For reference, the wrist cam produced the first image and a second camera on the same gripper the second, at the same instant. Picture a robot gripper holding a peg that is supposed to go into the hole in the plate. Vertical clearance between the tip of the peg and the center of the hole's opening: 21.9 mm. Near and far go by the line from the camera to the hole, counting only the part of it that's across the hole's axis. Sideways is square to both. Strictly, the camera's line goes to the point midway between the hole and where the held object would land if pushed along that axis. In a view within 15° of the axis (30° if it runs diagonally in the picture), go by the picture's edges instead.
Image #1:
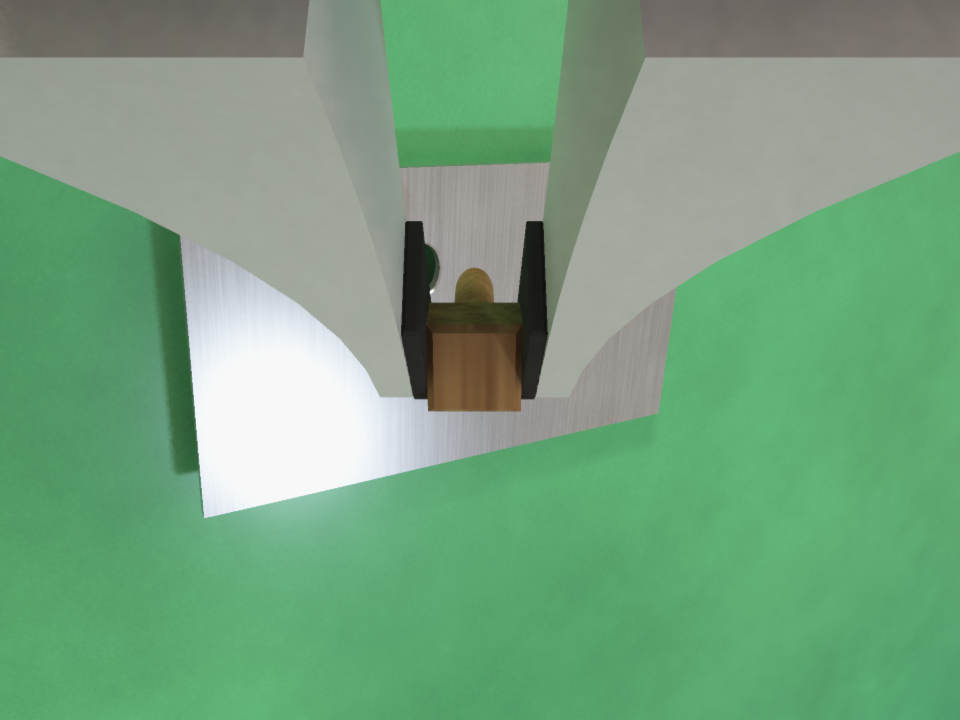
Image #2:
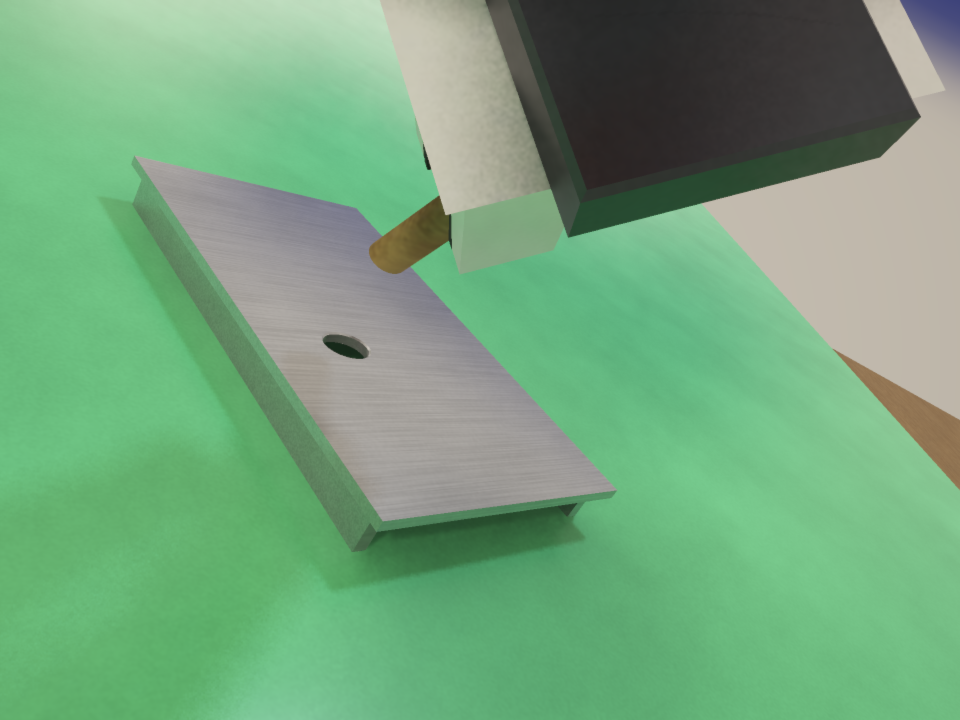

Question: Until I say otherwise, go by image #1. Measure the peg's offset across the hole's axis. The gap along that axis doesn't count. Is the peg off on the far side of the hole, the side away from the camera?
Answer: No
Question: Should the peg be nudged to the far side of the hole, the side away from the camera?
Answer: Yes
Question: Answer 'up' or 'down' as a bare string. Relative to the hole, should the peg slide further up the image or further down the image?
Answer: down
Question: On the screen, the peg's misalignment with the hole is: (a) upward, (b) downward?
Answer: (a) upward
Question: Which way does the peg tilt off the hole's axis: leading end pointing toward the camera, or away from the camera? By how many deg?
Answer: away, 25 deg
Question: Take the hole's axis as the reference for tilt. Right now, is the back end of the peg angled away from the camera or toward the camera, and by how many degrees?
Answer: Toward the camera, 25 degrees
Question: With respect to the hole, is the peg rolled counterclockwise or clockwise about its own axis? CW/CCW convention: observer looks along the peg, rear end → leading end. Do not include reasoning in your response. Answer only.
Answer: counterclockwise
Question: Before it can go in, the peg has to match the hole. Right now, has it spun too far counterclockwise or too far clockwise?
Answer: counterclockwise
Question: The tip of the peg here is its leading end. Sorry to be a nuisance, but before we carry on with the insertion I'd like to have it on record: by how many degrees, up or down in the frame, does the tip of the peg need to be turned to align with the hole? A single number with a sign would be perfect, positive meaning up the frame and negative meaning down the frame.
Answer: -16°
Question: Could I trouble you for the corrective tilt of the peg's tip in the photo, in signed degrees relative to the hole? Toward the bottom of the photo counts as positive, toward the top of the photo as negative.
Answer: +16°
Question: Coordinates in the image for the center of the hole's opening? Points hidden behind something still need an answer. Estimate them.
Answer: (422, 270)
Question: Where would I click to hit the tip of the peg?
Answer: (474, 293)
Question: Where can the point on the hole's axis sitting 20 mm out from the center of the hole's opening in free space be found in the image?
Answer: (469, 298)
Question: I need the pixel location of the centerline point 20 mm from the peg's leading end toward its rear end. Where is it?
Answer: (474, 331)
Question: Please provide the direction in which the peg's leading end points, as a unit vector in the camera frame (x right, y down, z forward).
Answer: [0.00, -0.38, 0.93]
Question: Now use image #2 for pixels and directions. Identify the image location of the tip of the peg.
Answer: (387, 257)
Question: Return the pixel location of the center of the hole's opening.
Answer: (347, 345)
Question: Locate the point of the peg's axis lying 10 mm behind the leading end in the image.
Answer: (421, 234)
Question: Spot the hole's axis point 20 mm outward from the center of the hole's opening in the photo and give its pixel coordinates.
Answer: (389, 266)
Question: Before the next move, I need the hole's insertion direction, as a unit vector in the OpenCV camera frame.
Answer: [-0.48, 0.79, 0.38]
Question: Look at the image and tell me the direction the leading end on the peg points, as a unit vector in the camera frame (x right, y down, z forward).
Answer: [-0.71, 0.38, 0.59]
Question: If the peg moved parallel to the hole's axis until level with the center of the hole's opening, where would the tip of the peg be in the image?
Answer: (341, 345)
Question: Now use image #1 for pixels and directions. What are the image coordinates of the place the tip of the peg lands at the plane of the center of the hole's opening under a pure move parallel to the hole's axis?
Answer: (422, 263)
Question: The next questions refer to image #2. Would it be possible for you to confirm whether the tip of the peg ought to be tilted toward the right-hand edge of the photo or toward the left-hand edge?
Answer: It ought to be tilted toward the right-hand edge.
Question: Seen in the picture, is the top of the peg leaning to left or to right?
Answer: right
